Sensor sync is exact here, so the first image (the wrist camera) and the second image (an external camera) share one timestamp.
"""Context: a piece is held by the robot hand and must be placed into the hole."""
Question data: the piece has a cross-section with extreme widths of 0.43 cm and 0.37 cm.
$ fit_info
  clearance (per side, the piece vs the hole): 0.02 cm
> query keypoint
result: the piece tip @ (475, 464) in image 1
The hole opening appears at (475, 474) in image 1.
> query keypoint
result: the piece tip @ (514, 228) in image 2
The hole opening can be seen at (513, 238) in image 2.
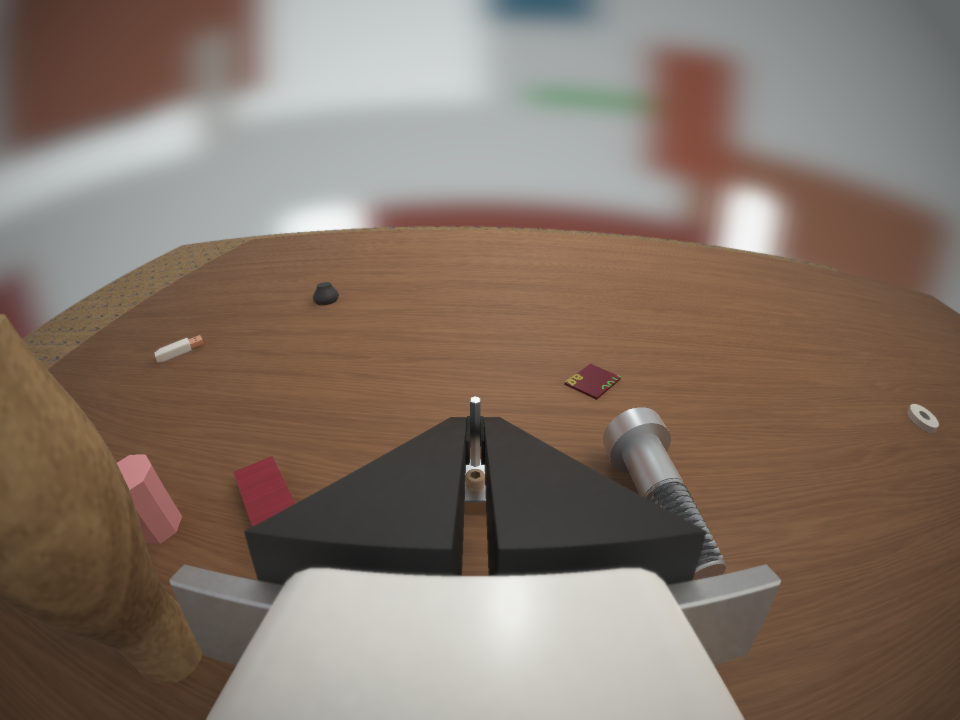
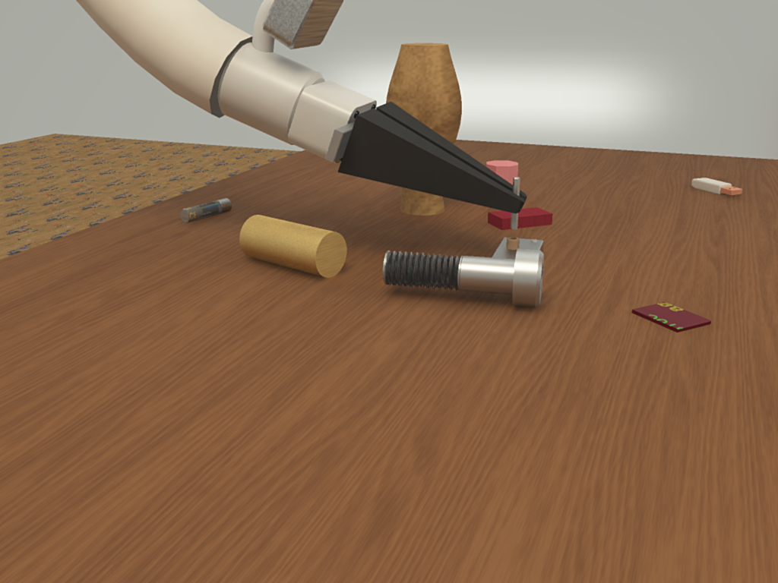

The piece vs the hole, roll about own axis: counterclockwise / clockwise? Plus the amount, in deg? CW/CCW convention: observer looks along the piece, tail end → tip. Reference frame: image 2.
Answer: Hard to tell from this view: somewhere between 4 degrees clockwise and 28 degrees counterclockwise. A closer look or another angle would help.
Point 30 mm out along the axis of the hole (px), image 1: (475, 418)
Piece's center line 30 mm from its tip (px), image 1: (475, 404)
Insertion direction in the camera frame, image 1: [0.00, 0.86, 0.51]
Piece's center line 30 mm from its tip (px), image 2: (516, 181)
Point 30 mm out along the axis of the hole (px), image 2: (515, 191)
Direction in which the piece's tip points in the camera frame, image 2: [0.00, 0.94, 0.33]
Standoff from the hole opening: 6.2 mm
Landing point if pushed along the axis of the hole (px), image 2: (513, 238)
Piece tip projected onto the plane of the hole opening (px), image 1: (475, 474)
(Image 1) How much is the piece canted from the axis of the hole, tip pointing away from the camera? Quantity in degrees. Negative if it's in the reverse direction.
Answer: 0
